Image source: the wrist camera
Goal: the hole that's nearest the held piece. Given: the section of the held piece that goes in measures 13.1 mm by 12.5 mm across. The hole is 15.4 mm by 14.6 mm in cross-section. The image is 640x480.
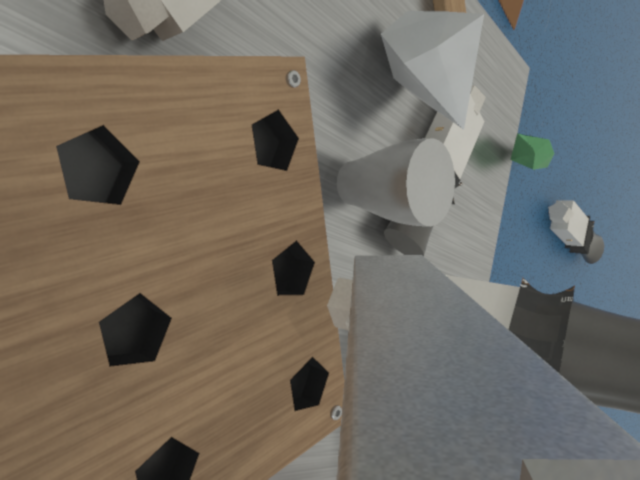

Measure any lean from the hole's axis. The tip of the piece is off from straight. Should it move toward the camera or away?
away
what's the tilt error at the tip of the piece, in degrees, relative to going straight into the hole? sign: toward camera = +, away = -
+16°
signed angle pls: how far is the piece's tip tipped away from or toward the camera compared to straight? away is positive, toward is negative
-16°
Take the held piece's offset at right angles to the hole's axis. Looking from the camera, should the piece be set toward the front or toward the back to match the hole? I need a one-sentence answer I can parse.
It should be set toward the front.
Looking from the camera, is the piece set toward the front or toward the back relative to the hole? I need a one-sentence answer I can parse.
It is set toward the back.
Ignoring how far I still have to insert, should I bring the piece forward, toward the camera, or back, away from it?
I should bring it forward.
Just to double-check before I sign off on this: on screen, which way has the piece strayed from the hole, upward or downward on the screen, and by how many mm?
Downward, 5 mm
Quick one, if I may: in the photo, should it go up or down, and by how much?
Up, 5 mm
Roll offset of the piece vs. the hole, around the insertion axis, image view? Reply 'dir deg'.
ccw 25
